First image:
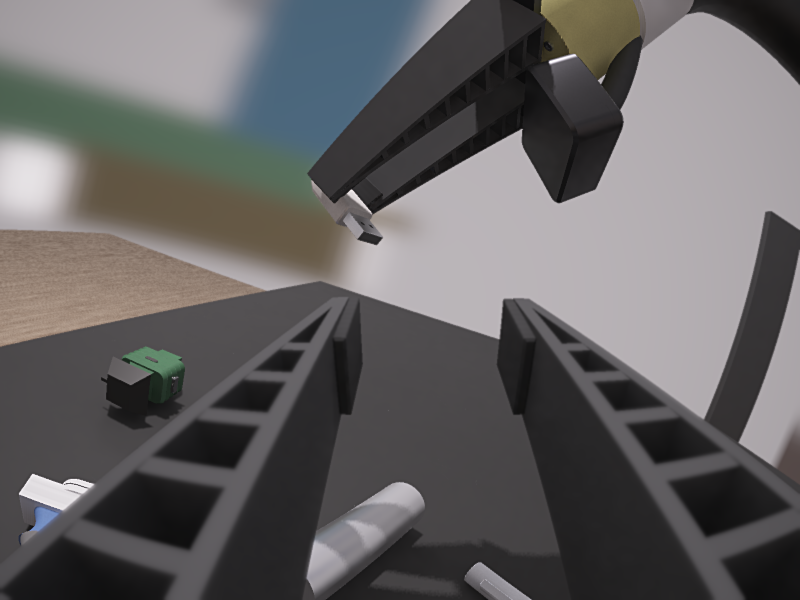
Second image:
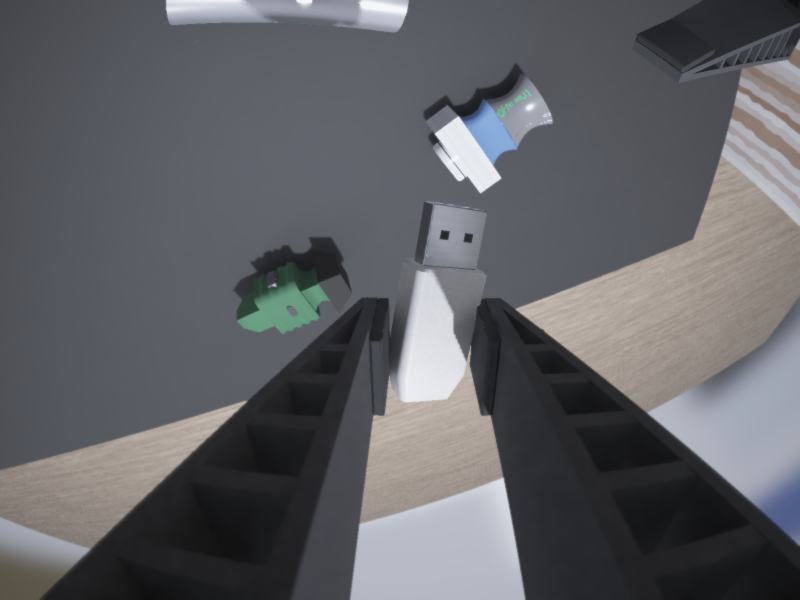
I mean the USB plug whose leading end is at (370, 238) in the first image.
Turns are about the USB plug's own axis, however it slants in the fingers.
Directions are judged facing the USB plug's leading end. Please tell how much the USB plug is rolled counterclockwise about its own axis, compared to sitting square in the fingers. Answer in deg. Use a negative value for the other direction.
24
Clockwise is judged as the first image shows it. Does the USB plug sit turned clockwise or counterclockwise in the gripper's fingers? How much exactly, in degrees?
Counterclockwise, 24°
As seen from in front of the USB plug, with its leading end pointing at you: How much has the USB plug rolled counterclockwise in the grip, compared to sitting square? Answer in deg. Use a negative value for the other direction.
24
